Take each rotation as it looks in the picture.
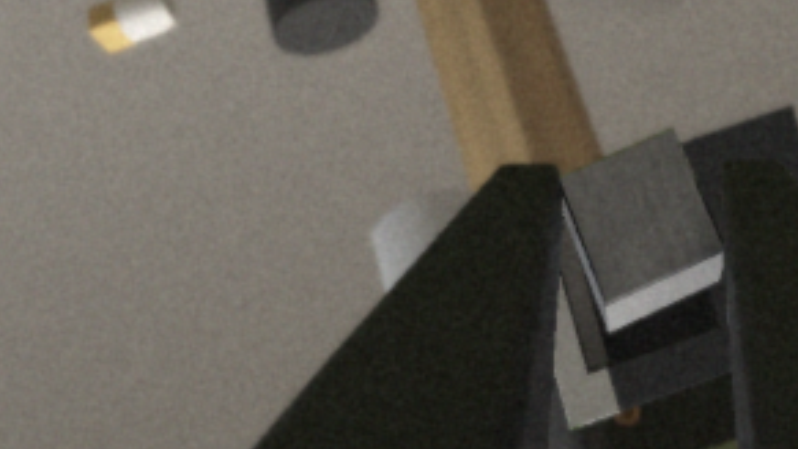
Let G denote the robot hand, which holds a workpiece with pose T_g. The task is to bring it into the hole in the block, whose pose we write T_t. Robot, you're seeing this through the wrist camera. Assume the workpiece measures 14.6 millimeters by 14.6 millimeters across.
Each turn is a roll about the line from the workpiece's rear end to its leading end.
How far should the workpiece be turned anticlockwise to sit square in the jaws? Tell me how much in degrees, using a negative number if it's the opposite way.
-22.8
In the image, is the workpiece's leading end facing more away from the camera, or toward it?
away
